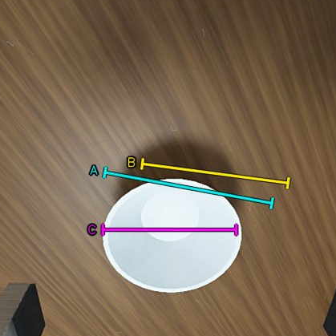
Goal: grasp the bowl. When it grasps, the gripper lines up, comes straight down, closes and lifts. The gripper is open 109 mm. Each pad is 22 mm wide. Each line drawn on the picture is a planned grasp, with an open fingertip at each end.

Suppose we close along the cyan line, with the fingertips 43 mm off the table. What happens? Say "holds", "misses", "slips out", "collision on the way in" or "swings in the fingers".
misses
